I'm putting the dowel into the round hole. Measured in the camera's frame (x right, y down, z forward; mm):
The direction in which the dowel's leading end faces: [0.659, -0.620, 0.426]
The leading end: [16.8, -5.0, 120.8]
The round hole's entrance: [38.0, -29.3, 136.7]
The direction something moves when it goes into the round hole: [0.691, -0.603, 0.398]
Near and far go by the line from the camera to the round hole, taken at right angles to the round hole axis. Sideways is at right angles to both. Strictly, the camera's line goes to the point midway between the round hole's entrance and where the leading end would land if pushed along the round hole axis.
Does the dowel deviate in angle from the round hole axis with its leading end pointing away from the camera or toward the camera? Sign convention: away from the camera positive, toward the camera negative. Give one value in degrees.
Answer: 2

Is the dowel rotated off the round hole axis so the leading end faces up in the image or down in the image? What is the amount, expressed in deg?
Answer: up, 2 degrees

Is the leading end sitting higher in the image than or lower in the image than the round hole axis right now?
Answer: lower

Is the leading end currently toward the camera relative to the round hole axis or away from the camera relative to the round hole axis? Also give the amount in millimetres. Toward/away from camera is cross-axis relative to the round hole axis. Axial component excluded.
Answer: toward, 1.7 mm
